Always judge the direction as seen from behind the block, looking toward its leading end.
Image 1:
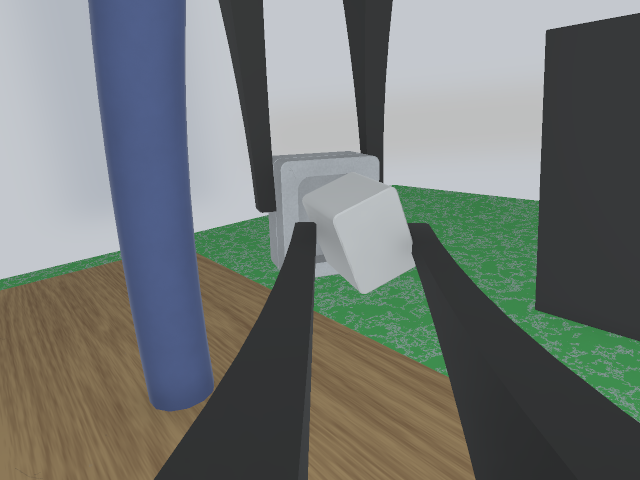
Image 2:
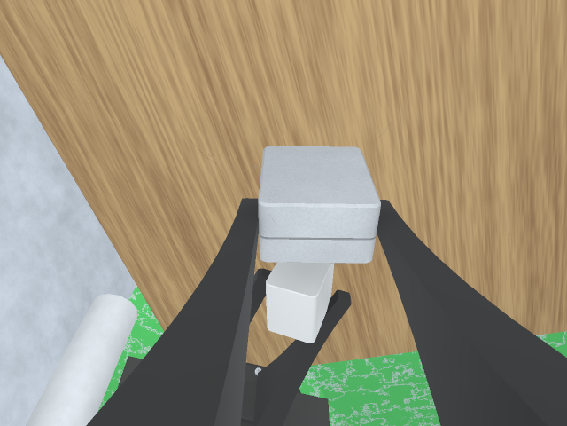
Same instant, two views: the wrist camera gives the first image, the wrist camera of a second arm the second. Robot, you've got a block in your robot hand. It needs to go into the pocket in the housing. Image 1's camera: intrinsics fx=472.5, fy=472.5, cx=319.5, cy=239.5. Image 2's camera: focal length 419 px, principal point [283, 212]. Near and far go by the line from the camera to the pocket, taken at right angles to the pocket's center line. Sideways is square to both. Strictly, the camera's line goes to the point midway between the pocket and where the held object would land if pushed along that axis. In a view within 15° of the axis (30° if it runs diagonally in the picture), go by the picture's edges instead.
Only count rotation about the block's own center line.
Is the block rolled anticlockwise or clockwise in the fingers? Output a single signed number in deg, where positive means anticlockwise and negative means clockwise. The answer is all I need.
21.9
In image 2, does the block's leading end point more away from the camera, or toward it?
toward
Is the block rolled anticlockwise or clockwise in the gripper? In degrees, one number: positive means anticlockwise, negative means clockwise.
21.9
